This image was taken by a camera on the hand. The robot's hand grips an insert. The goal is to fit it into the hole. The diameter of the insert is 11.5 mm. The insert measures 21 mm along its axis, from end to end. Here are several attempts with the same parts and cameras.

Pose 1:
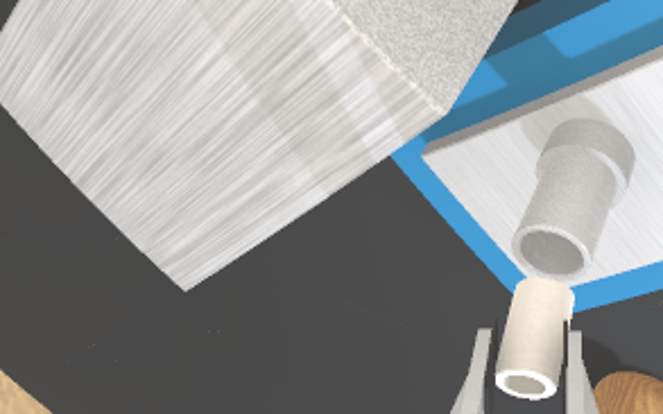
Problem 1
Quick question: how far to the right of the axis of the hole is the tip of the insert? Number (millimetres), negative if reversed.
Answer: 2
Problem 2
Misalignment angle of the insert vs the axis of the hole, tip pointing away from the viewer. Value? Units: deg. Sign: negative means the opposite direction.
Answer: -6
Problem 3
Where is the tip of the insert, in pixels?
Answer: (544, 294)
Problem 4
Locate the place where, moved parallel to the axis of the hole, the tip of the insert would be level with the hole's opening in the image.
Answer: (554, 269)

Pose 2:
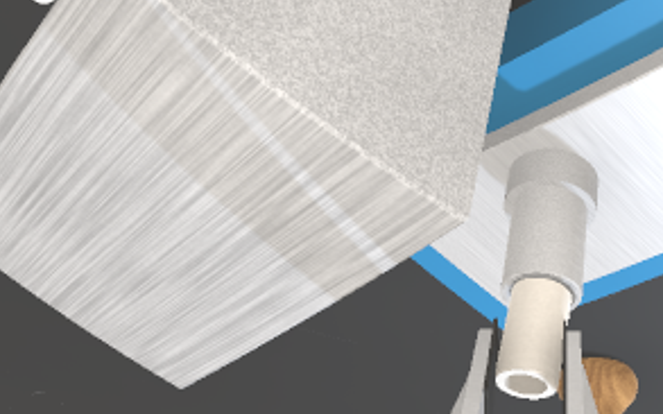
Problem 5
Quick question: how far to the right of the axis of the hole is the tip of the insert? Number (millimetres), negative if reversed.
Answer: 0
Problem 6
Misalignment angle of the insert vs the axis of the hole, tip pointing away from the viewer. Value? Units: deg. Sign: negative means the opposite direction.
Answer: -1
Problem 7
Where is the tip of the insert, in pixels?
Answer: (541, 294)
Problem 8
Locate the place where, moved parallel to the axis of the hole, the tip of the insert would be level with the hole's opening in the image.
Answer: (542, 284)

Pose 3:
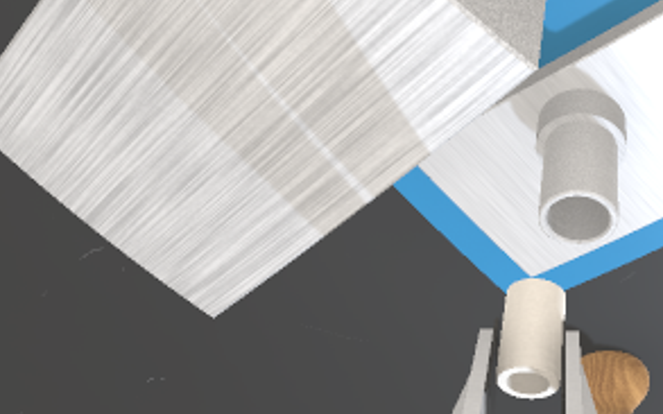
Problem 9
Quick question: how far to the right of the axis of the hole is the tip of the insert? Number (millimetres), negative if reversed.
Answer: -7
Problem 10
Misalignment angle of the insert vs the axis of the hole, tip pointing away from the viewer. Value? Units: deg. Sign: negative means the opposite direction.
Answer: -4
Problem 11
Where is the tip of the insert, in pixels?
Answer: (536, 296)
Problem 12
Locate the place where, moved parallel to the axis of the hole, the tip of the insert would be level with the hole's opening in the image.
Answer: (540, 246)
